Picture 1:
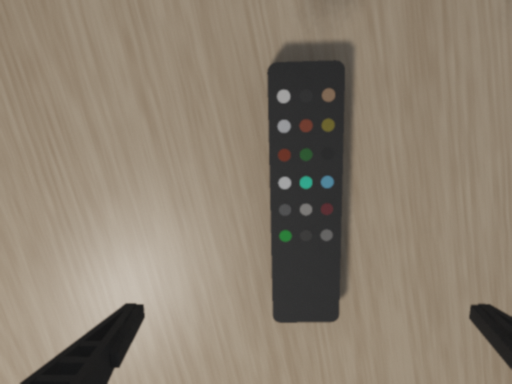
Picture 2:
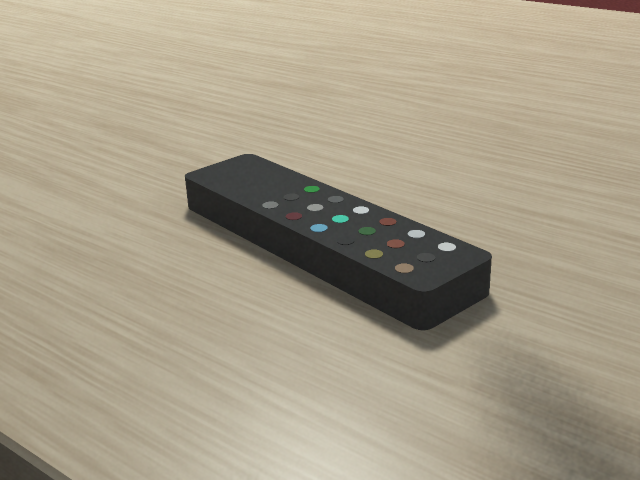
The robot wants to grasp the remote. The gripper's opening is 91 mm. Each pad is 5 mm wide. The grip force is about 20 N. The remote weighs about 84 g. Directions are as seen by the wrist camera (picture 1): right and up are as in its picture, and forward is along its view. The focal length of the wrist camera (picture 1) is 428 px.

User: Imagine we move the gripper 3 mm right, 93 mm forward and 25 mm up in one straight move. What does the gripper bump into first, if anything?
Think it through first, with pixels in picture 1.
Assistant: Path of the gripper's tip: [305, 310] to [289, 208]
Height above the table: 145 mm to 49 mm
Nothing is in the way.
Answer: Nothing

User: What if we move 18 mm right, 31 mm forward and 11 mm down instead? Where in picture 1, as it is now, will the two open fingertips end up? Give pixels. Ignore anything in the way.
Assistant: [217, 318] and [474, 318]

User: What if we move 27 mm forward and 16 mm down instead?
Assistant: [165, 333] and [429, 334]

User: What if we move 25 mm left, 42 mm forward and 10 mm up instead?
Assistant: [108, 253] and [348, 252]
